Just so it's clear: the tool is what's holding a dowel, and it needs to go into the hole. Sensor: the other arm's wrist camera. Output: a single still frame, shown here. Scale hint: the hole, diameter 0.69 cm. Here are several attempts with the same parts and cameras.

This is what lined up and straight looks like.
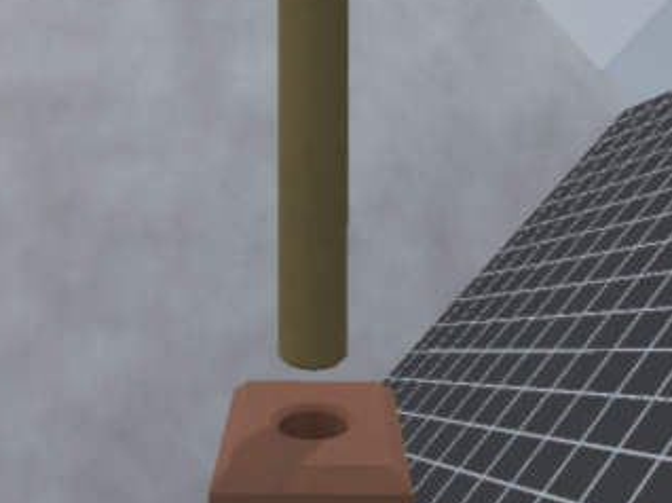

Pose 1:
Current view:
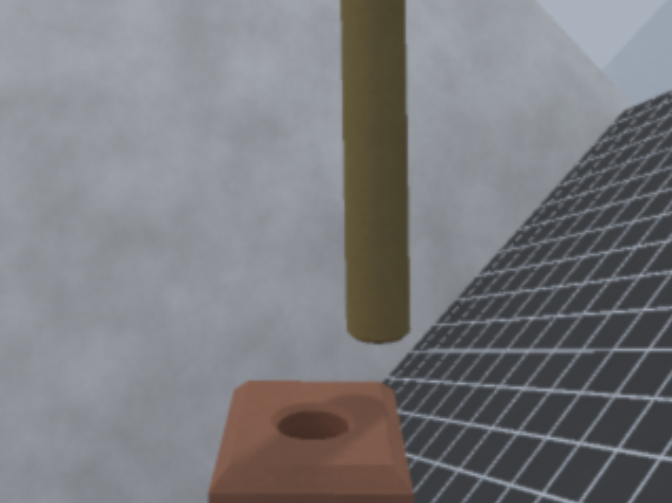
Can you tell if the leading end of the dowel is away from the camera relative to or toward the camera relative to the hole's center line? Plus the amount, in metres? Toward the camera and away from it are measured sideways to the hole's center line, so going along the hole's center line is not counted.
away, 0.0070 m
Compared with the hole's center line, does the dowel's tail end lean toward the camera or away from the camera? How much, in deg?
0 degrees
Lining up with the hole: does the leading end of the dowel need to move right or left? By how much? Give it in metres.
left, 0.0065 m

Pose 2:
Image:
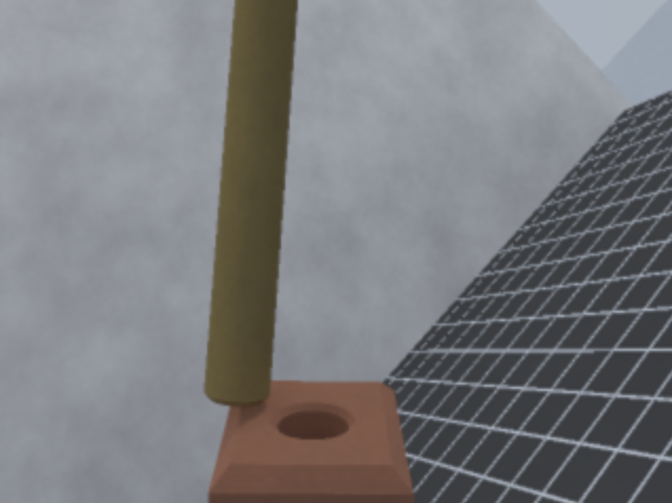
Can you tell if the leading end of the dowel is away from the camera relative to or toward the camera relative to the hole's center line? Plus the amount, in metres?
away, 0.0038 m
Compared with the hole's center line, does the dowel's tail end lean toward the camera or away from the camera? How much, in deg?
away, 8 degrees
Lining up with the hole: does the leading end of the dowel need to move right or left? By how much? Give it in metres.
right, 0.0074 m

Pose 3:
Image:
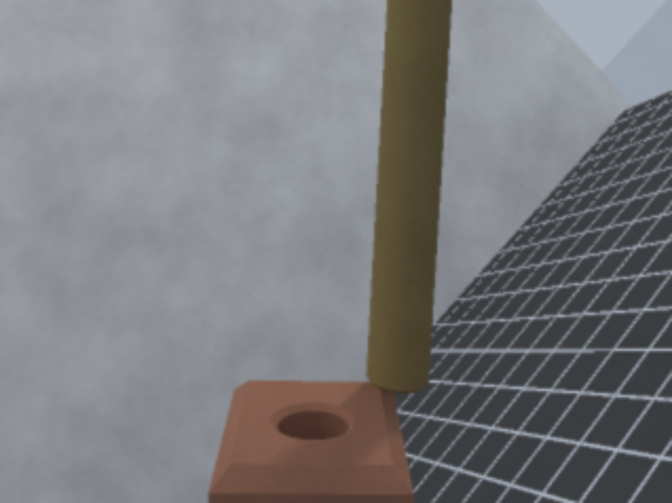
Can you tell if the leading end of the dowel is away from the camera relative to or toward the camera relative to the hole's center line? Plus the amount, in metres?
away, 0.0087 m
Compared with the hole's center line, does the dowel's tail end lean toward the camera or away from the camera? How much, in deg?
toward, 2 degrees
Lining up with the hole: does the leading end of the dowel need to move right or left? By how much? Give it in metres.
left, 0.0084 m

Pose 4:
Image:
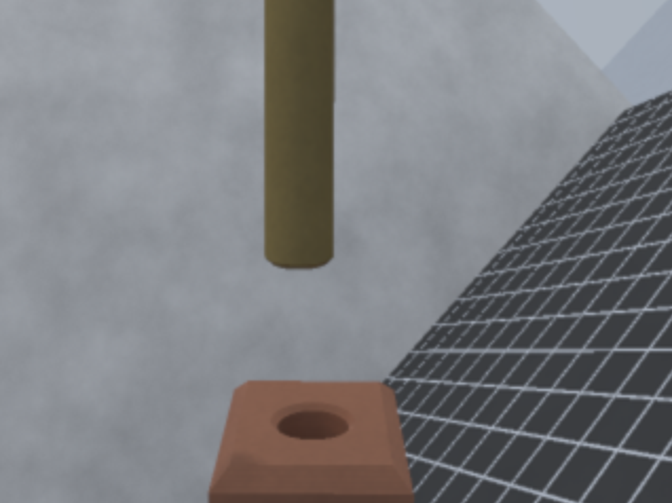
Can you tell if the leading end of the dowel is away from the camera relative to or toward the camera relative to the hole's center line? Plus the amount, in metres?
away, 0.0005 m
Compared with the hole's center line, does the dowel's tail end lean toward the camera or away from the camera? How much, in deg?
0 degrees
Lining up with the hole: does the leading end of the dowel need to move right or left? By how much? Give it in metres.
right, 0.0013 m

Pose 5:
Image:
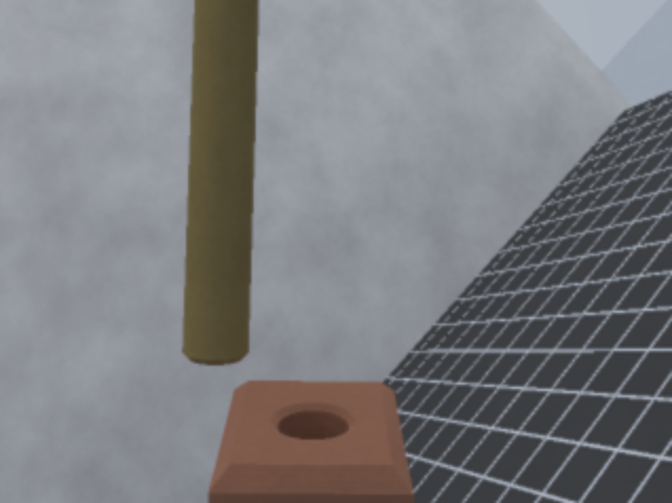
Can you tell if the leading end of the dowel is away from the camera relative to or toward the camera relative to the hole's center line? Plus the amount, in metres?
away, 0.0041 m
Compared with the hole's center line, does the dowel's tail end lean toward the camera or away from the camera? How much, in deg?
away, 6 degrees
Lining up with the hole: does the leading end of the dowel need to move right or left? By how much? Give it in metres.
right, 0.0095 m

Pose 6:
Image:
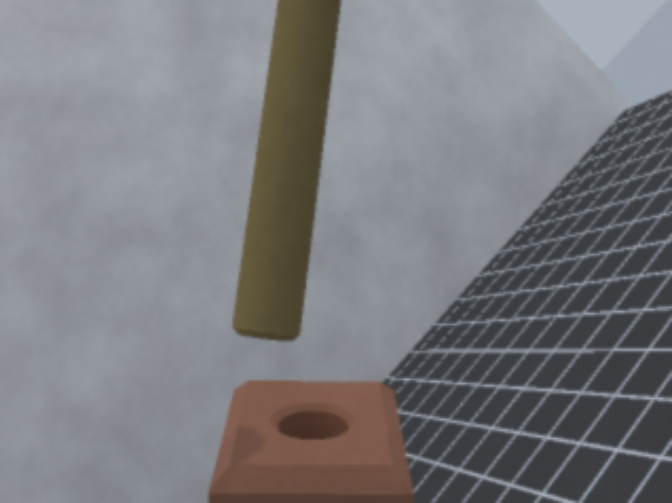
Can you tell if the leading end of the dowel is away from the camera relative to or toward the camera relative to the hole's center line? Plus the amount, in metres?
away, 0.0006 m
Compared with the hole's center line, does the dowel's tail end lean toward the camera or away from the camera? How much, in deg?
away, 15 degrees
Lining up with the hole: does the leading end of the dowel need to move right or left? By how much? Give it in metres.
right, 0.0046 m

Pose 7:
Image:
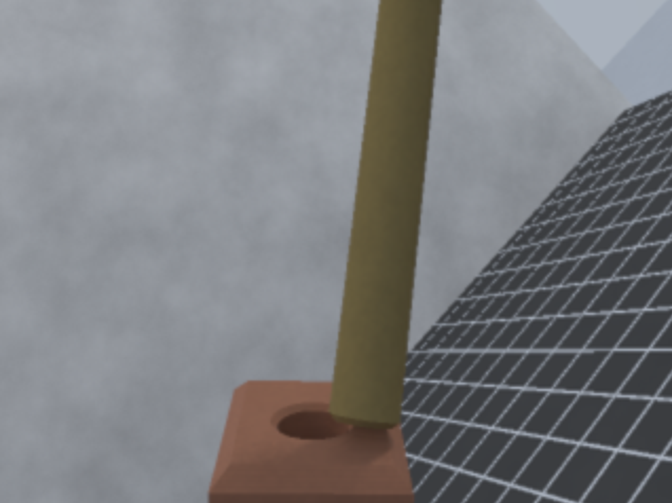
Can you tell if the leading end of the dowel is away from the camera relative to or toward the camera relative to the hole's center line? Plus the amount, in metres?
toward, 0.0031 m
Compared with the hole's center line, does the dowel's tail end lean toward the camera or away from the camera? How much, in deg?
away, 19 degrees
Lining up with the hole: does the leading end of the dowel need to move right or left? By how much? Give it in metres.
left, 0.0048 m
